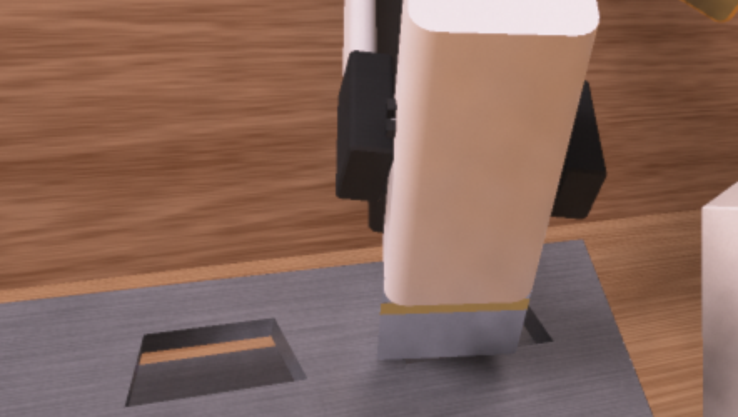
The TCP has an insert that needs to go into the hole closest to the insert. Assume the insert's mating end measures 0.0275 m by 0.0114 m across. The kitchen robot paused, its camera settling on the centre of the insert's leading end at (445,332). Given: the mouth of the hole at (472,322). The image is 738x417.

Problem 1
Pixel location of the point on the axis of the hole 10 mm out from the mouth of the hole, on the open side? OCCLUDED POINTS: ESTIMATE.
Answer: (483,293)

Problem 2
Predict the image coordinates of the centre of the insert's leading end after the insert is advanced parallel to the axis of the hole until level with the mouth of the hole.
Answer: (443,340)

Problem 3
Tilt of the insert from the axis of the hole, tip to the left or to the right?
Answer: right

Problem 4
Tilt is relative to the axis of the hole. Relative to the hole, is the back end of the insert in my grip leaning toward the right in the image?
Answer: No

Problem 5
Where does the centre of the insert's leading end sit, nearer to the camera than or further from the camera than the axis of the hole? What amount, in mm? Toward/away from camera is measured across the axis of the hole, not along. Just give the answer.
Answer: 6.4 mm nearer

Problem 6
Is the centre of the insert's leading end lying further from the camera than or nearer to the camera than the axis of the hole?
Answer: nearer

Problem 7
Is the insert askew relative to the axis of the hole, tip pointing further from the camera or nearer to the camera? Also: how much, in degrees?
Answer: 7 deg further

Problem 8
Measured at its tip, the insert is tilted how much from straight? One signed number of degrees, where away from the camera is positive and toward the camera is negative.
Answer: +7°

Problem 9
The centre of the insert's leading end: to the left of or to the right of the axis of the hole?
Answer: left

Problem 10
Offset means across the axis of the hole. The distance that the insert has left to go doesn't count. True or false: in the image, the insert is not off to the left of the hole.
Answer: False

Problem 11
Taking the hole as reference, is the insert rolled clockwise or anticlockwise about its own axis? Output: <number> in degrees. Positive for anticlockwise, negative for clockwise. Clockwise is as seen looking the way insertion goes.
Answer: -11

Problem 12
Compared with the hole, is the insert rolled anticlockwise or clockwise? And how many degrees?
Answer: 11 deg clockwise
